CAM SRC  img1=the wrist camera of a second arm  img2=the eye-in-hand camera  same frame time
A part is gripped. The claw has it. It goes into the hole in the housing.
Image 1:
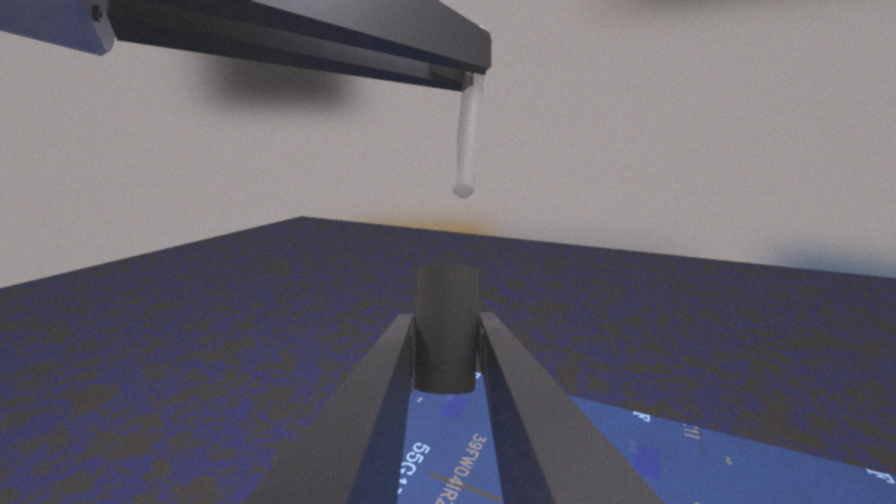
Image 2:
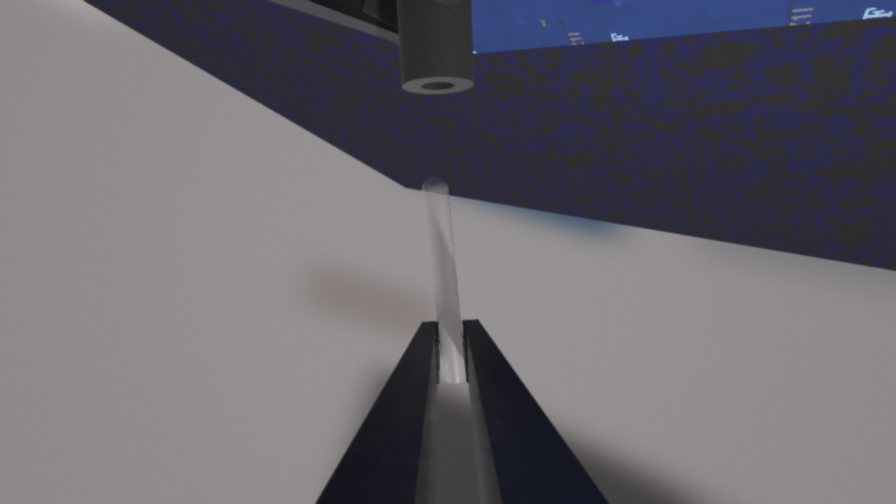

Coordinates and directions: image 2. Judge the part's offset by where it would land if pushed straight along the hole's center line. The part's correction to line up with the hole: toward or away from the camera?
Toward
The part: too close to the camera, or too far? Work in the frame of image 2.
Too far
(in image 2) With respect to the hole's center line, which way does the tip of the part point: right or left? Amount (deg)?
Left, 3°
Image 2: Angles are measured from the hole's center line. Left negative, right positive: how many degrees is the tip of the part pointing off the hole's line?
-3°
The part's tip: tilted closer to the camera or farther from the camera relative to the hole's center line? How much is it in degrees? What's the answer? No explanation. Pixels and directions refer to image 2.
Closer, 6°
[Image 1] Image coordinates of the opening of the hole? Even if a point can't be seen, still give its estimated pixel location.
[448, 267]
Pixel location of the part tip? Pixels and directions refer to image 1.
[462, 196]
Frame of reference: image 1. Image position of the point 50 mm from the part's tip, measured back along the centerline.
[472, 86]
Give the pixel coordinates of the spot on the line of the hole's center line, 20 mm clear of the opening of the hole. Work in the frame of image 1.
[450, 216]
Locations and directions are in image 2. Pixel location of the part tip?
[434, 177]
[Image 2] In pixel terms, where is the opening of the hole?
[437, 86]
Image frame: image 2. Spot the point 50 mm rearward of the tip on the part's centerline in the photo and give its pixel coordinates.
[448, 313]
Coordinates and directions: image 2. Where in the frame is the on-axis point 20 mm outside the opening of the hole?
[440, 151]
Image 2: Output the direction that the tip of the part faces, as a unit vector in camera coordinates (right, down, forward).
[-0.09, -0.96, -0.27]
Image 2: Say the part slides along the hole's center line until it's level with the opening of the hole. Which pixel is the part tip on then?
[429, 89]
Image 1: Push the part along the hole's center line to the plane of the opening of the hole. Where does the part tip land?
[460, 268]
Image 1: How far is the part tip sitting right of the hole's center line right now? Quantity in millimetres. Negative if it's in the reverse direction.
4.4
